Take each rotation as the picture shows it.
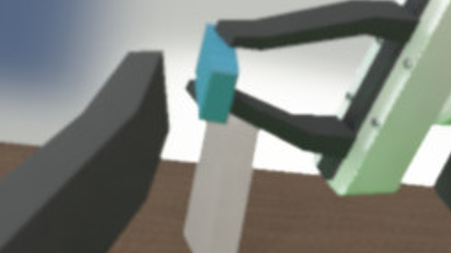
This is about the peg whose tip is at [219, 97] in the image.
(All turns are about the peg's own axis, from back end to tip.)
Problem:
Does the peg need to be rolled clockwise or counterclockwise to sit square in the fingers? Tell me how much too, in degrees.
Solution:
clockwise, 12.0°
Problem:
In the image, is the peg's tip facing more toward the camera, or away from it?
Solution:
toward
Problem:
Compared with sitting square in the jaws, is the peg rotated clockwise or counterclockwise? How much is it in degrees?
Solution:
counterclockwise, 12.0°
